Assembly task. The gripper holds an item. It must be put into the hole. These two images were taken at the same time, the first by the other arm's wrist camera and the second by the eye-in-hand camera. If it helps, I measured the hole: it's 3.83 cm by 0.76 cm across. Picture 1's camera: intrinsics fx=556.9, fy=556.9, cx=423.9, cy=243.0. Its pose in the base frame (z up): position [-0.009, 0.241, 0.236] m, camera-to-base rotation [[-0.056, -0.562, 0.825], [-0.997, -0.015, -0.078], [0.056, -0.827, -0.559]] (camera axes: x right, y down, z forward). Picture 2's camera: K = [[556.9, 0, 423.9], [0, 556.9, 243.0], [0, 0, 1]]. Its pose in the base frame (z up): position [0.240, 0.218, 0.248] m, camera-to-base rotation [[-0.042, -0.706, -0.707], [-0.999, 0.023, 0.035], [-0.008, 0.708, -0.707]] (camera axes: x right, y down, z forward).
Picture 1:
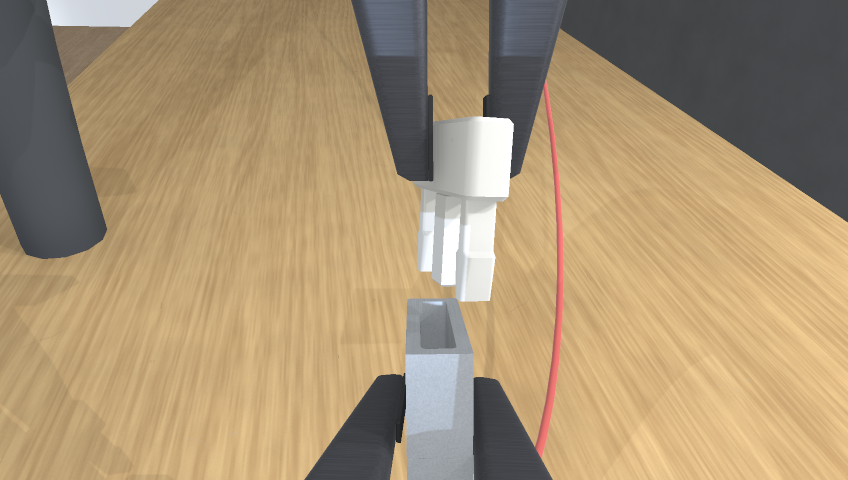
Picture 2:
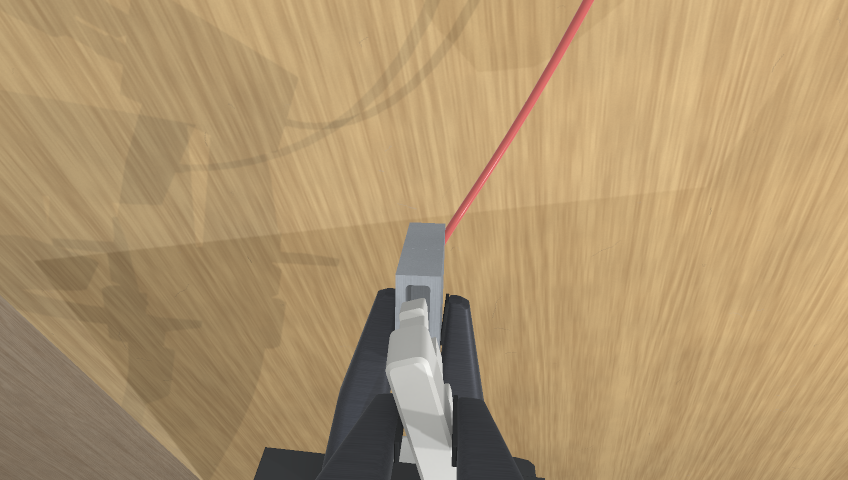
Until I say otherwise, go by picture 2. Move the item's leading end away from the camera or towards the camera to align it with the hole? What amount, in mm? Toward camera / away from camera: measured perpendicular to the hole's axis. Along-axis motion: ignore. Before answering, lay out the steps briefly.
Picture 2: leading end at (427, 349), hole at (417, 340)
Picture 1: leading end at (449, 283), hole at (435, 321)
Let g be the gap along the axis, d the offset away from picture 2's camera, and s the offset to the right in picture 2
s ≈ 3.5 mm
In picture 2 it looks 2.3 mm out along the axis: 0.5 g + 0.86 d - 0.02 s = 2.3
In picture 1 it looks 9.5 mm out along the axis: 0.96 g - 0.29 d - 0.02 s = 9.5
Solving: g = 9.2 mm, d = -2.6 mm
Answer: 2.6 mm away
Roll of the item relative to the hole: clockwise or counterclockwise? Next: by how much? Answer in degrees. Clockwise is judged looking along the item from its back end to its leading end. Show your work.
Across its leading end, its midline runs from (415, 351) to (438, 346)
Matched to the hole, that would run from (415, 349) to (439, 349)
So it's rolled about 16° counterclockwise
Answer: 16 degrees counterclockwise
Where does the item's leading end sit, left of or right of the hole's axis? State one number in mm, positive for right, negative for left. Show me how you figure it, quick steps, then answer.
Leading end at (427, 349), hole at (417, 340)
Gap along the axis ≈ 9.2 mm
Pushed straight in, it lands at (429, 334)
Its miss has a component of 11.1 px right
Scale that way ≈ 3.14 px/mm
Offset = 11.1 / 3.14 = 3.5 mm
Answer: 3.5
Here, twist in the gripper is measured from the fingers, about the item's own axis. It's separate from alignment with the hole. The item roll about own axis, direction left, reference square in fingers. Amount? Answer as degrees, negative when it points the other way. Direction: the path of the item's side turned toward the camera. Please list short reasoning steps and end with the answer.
Across its leading end, its midline runs from (415, 351) to (438, 346)
Square in the fingers, that would run from (415, 349) to (439, 349)
So it's rolled about 16° left
Answer: 16
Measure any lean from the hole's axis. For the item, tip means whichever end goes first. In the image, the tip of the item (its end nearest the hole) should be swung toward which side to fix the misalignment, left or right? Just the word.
right
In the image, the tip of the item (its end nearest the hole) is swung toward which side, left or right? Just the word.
left
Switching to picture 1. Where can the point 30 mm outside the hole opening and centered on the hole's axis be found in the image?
(434, 199)
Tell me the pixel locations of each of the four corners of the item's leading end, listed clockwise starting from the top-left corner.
(416, 268), (441, 268), (490, 300), (460, 301)
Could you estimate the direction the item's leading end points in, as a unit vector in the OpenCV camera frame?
[-0.05, 0.99, 0.16]
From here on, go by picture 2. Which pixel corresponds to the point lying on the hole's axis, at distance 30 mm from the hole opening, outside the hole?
(409, 396)
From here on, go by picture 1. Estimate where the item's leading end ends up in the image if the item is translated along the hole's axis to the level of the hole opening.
(449, 318)
